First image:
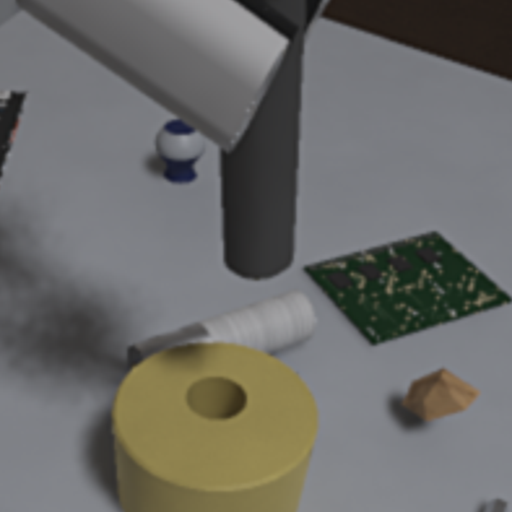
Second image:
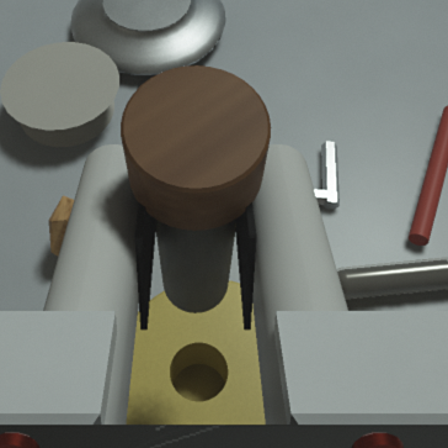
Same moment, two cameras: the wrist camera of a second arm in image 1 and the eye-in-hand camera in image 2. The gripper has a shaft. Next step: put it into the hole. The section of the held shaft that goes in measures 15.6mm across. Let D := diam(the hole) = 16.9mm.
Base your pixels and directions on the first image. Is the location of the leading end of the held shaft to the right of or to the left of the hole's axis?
Right
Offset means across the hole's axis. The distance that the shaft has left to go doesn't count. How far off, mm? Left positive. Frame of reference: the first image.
-7 mm
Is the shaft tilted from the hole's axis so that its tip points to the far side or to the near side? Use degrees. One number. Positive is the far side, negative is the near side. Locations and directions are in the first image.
-1
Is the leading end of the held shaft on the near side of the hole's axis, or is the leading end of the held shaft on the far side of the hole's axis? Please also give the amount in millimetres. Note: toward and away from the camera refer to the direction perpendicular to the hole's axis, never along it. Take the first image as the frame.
1 mm to the near side
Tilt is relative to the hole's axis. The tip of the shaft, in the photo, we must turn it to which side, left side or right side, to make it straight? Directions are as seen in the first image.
left
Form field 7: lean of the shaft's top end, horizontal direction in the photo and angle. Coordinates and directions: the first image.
Left, 6°
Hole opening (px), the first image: x=216, y=397
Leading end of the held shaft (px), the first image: x=258, y=263
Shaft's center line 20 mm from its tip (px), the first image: x=258, y=174
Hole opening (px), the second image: x=198, y=371
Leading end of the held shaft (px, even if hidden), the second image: x=195, y=282
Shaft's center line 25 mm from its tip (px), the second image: x=195, y=242
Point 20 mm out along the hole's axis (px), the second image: x=198, y=346
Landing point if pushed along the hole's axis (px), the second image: x=196, y=346
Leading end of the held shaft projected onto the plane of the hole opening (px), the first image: x=241, y=404
